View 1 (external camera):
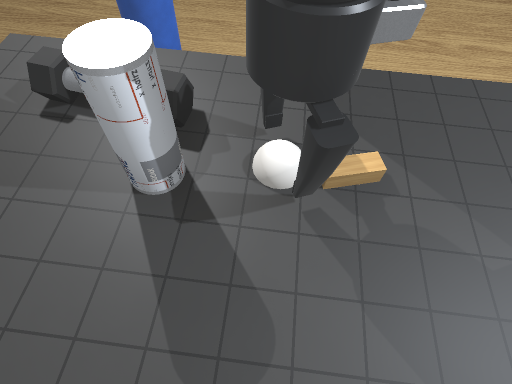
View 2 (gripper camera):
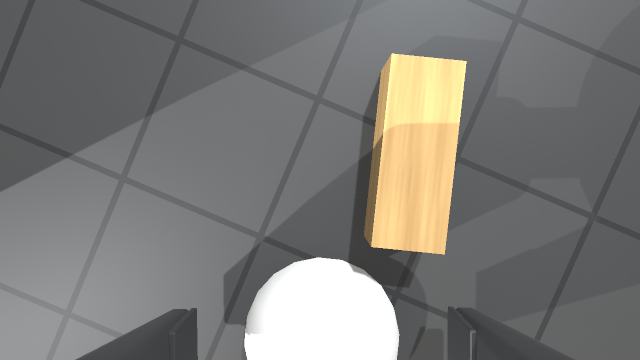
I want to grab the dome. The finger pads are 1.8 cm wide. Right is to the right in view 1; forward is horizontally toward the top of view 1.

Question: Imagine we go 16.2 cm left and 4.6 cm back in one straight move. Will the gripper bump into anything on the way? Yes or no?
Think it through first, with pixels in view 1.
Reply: Path of the gripper's tip: (286, 156) to (102, 194)
Height above the table: 1.4 cm to 1.4 cm
After 6.1 cm, the body of the gripper hits the can at (149, 47).
Answer: Yes
